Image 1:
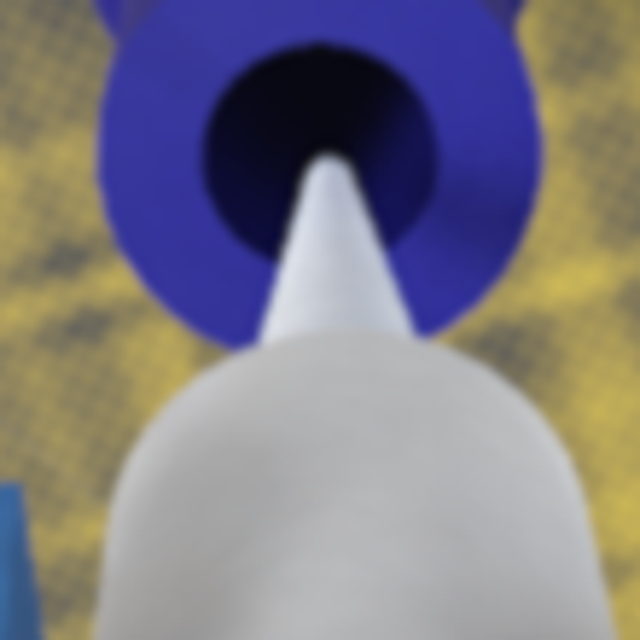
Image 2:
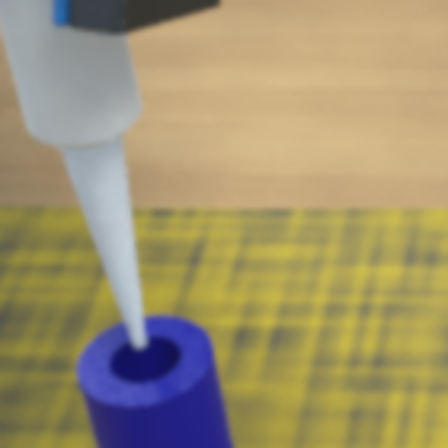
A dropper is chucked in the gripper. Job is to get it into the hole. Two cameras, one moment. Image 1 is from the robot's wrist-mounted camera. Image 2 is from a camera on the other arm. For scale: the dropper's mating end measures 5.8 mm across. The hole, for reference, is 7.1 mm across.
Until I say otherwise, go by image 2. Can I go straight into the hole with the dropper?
Yes. It's lined up and straight, so guide it straight in.

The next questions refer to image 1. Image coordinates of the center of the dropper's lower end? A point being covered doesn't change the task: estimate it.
(329, 179)

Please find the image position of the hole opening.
(319, 158)

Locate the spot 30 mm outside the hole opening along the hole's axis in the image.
(336, 568)

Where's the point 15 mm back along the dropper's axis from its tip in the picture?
(338, 355)

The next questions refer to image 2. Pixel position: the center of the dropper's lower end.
(139, 343)

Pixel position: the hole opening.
(145, 359)

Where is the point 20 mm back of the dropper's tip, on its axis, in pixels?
(100, 179)

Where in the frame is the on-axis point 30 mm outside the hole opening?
(84, 106)

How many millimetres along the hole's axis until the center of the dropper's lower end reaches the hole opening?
2.0 mm

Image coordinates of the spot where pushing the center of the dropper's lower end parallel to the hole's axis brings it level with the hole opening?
(143, 358)

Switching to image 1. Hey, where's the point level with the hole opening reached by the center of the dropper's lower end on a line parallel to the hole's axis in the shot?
(328, 159)

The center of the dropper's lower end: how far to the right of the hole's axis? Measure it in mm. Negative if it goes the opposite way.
0.3
